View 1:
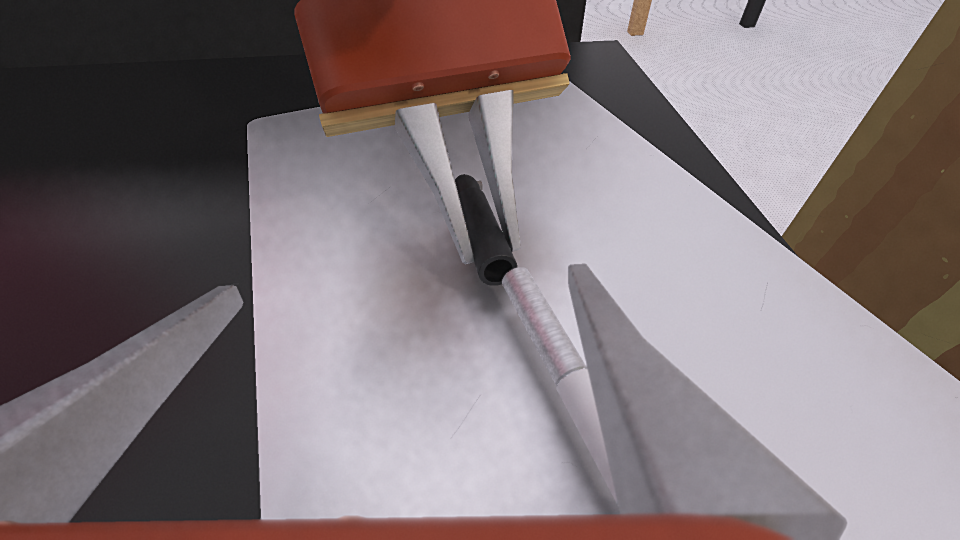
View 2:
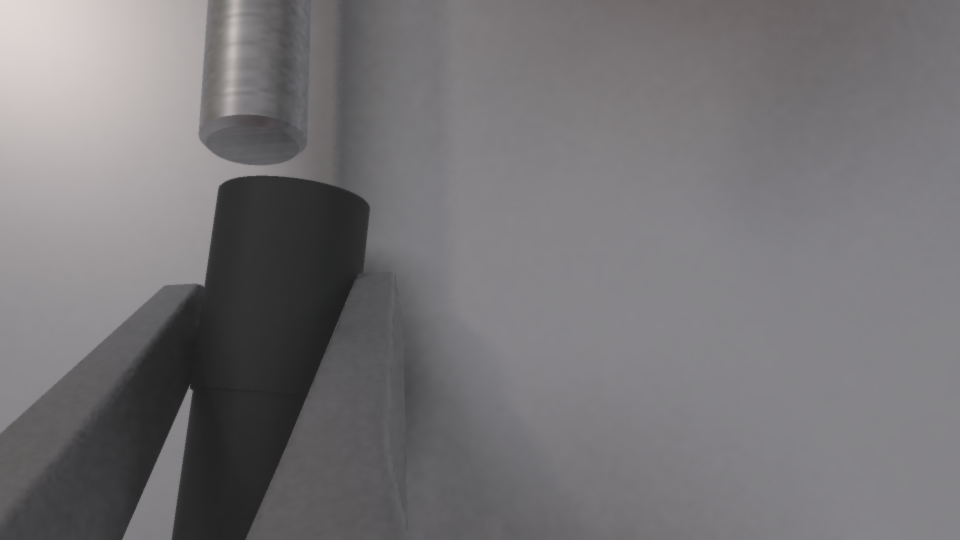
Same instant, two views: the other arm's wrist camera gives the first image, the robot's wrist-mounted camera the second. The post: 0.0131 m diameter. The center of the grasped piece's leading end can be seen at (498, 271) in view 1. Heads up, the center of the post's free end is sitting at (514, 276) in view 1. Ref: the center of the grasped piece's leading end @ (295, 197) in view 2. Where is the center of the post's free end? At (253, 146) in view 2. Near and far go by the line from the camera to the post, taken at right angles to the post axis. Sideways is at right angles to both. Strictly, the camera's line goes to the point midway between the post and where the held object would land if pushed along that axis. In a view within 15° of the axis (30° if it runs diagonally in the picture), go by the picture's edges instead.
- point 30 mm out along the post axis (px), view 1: (490, 233)
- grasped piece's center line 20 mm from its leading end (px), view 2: (275, 361)
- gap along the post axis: 6.7 mm
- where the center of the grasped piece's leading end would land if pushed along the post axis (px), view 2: (297, 147)
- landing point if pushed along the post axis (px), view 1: (503, 281)
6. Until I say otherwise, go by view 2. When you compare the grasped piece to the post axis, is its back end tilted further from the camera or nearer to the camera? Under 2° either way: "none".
further
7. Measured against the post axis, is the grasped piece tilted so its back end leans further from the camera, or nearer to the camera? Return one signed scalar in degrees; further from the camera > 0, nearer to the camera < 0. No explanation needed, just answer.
+8
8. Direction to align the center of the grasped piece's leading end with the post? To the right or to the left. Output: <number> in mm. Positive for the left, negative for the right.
+5.3
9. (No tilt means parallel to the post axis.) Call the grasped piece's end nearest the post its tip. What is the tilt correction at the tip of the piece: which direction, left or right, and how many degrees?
Left, 5°
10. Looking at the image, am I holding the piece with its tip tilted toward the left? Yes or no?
No
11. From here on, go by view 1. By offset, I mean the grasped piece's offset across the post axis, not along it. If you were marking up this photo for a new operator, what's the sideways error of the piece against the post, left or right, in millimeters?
Left, 5.3 mm
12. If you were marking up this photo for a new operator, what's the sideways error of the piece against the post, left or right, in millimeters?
Left, 5.3 mm
